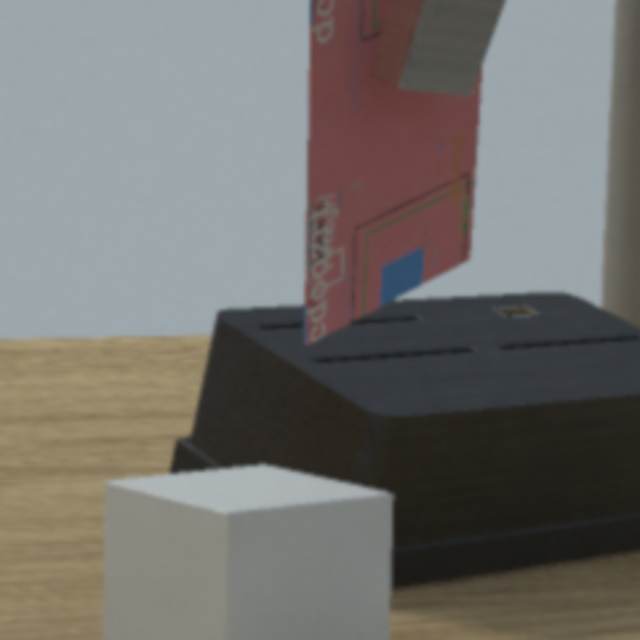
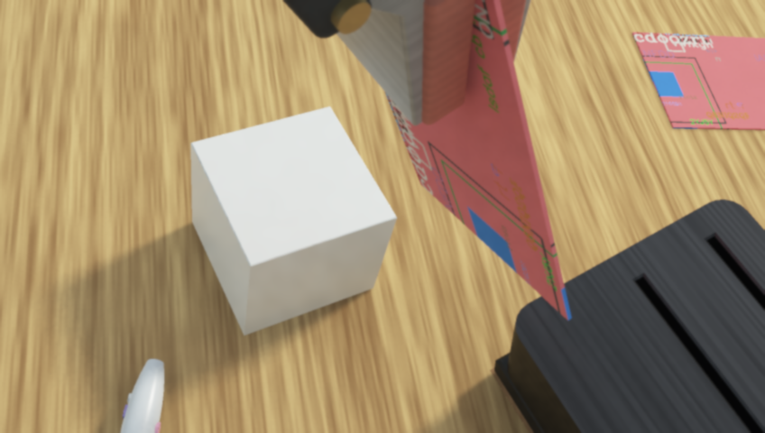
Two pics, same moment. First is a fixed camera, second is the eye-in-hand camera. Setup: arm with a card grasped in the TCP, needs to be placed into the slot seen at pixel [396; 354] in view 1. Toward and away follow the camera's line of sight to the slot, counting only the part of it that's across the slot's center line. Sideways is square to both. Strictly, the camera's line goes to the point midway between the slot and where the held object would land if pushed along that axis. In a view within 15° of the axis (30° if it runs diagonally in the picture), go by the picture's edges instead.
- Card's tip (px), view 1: (389, 301)
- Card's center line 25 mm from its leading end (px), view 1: (393, 207)
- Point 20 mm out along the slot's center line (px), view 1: (414, 281)
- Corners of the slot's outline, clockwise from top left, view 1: (311, 358), (471, 346), (477, 350), (317, 362)
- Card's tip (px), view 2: (488, 245)
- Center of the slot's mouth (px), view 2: (710, 370)
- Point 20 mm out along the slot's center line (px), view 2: (736, 343)
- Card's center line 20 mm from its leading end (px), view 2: (469, 185)
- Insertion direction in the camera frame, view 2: [0.08, 0.46, 0.89]
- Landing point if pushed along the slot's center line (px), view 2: (484, 296)
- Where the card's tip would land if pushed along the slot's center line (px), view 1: (360, 423)

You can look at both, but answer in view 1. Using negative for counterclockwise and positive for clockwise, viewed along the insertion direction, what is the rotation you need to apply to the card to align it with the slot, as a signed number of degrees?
+7°

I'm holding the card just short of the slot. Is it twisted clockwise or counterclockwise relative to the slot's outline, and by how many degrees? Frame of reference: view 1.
Counterclockwise, 7 degrees.

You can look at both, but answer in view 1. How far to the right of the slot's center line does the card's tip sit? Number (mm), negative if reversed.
-5

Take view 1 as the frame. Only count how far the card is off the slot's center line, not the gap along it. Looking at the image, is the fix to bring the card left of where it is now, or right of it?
The fix is to bring it right.

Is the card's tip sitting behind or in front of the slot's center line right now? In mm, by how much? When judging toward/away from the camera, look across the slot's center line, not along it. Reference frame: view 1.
56 mm in front

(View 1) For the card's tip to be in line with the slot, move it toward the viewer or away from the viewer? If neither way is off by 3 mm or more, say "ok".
Away

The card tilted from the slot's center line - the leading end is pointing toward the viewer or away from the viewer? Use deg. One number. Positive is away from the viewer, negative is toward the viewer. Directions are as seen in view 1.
16

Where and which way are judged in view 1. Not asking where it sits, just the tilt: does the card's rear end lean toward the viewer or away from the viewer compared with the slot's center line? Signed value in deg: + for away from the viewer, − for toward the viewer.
-16
